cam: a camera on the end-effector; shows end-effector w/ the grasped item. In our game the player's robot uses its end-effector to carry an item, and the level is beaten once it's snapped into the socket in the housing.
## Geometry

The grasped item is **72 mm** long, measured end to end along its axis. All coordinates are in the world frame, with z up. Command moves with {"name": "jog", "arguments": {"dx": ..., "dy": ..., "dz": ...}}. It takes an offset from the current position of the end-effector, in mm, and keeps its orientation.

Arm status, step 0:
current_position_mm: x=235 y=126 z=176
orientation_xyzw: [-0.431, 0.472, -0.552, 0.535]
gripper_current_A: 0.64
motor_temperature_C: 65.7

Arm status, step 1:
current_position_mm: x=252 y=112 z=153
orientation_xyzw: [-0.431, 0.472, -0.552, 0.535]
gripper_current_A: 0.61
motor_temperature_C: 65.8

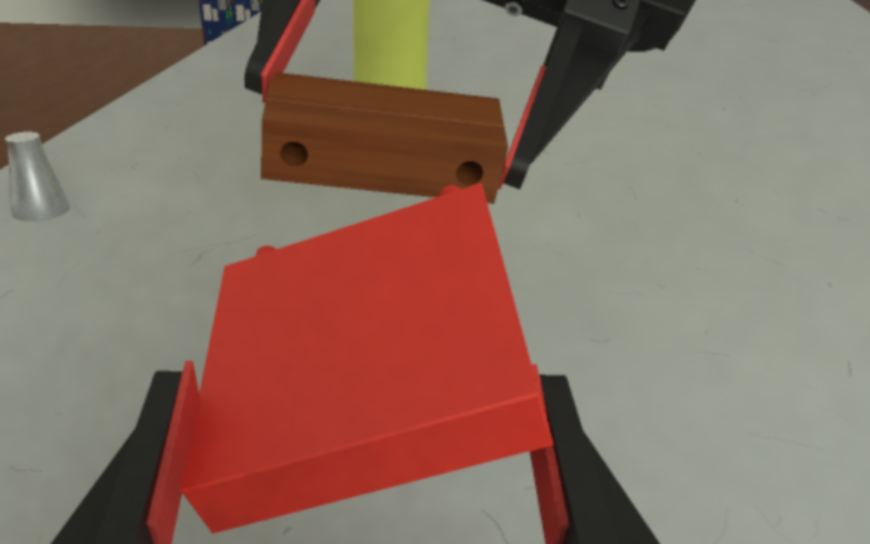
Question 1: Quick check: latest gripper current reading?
0.61 A
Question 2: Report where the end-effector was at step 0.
x=235 y=126 z=176
